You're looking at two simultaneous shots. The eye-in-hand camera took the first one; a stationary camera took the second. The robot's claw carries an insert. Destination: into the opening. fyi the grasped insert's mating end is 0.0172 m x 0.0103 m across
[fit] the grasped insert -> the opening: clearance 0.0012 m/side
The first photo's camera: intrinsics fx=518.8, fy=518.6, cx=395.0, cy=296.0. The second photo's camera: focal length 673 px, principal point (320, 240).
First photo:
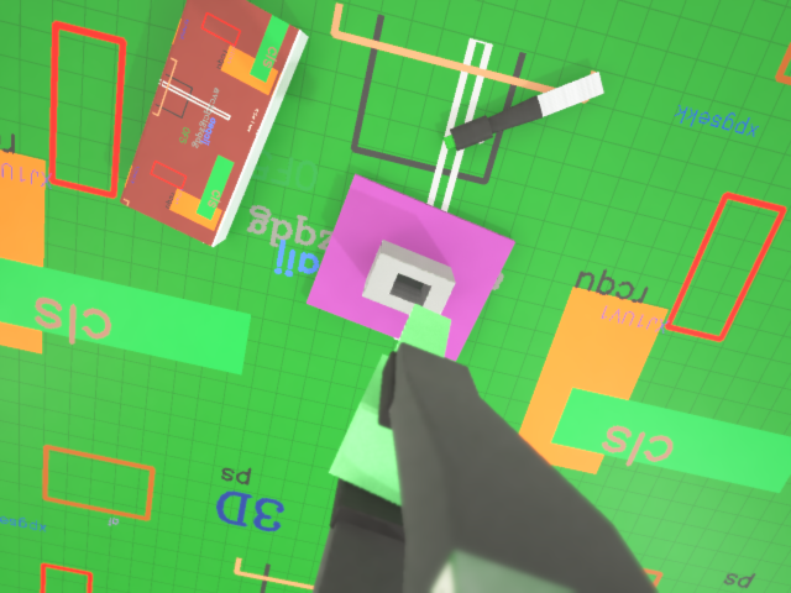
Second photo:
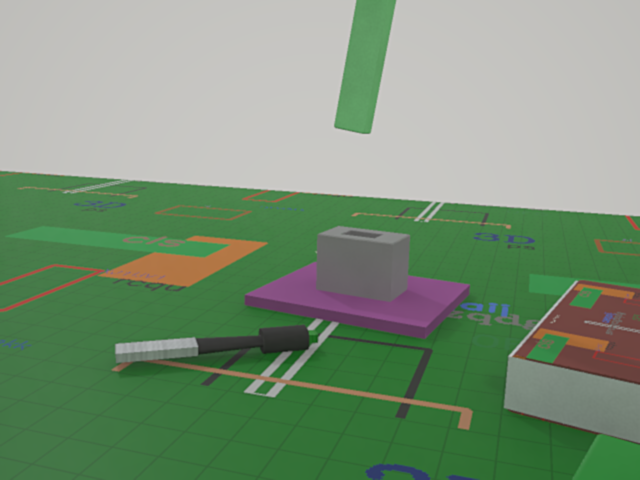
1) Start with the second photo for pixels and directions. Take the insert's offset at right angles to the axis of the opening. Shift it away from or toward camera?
Away

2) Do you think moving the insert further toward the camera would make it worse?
Yes

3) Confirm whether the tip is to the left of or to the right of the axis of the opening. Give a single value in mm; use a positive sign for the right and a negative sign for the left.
-7.4

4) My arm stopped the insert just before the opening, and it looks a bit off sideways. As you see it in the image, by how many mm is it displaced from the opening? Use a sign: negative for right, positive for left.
+7.4 mm

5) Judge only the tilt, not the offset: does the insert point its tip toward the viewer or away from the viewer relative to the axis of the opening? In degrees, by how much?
away, 0.7°
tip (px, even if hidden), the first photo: (428, 321)
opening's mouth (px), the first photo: (410, 290)
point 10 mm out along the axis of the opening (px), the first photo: (410, 296)
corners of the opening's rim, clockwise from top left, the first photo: (398, 273), (431, 286), (422, 306), (389, 293)
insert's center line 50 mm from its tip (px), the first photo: (412, 372)
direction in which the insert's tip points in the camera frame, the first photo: [0.17, -0.31, 0.94]
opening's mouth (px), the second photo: (362, 234)
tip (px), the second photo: (352, 131)
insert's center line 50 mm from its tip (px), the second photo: (370, 33)
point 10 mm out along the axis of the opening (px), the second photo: (362, 216)
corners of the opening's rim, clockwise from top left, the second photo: (341, 234), (350, 230), (383, 234), (374, 238)
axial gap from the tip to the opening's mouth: 55.8 mm
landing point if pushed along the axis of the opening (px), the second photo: (348, 235)
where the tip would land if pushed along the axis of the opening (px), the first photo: (424, 282)

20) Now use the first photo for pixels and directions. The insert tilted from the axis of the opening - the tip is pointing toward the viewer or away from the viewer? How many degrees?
away, 1.3°
